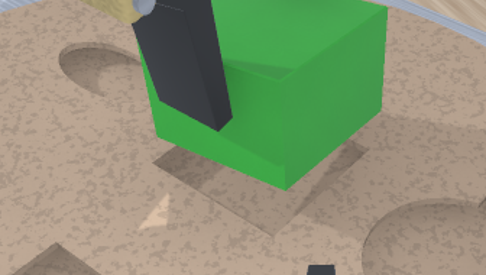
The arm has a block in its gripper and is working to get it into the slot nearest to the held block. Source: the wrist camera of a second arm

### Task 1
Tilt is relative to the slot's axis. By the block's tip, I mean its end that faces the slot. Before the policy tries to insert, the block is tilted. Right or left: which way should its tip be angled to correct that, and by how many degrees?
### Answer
Left, 3 degrees
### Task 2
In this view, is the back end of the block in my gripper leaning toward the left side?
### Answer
Yes
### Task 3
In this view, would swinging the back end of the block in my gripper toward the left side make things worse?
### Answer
Yes
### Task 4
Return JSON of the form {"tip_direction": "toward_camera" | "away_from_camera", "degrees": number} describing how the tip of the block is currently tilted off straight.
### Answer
{"tip_direction": "toward_camera", "degrees": 7}
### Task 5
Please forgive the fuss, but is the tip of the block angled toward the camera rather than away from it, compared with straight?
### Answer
Yes
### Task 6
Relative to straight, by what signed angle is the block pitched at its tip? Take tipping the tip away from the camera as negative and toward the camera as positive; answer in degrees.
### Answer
+7°
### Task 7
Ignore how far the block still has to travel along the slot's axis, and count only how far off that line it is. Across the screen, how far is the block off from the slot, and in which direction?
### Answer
2.7 mm to the right
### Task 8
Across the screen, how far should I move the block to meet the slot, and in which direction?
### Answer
2.7 mm to the left
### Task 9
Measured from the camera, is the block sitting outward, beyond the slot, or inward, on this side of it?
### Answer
Inward
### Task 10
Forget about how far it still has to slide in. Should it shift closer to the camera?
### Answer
No
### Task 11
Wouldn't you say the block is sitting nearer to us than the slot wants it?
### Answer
Yes
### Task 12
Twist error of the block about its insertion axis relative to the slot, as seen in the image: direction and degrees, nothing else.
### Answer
counterclockwise 2°
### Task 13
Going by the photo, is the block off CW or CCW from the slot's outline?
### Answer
It's off 2° CCW.
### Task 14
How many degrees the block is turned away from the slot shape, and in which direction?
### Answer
2° counterclockwise
